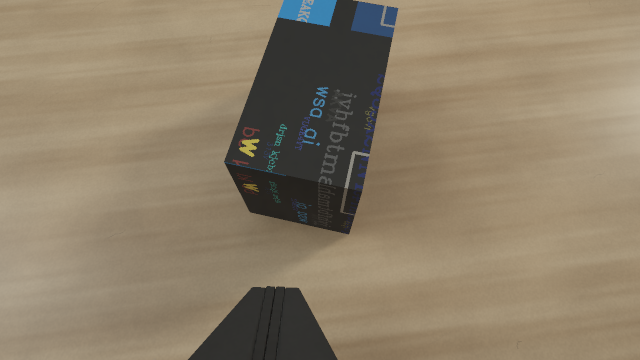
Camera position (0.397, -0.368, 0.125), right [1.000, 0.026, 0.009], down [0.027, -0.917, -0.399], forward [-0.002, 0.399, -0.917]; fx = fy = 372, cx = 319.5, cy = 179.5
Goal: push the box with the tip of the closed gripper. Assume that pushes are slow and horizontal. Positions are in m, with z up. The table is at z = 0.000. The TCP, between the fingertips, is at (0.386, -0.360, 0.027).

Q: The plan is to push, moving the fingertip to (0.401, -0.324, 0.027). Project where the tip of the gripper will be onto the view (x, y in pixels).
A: (334, 175)

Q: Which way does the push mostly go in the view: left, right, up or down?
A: up

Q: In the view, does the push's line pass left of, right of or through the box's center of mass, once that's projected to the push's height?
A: Right of it

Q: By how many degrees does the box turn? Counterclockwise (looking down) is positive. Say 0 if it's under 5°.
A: 10
